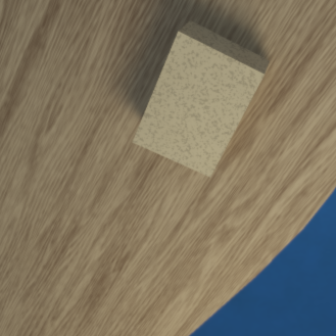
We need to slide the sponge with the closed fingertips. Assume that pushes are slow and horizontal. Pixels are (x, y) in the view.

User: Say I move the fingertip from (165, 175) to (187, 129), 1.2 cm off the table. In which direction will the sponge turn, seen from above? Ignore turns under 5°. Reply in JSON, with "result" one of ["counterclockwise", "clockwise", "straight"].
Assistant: {"result": "straight"}
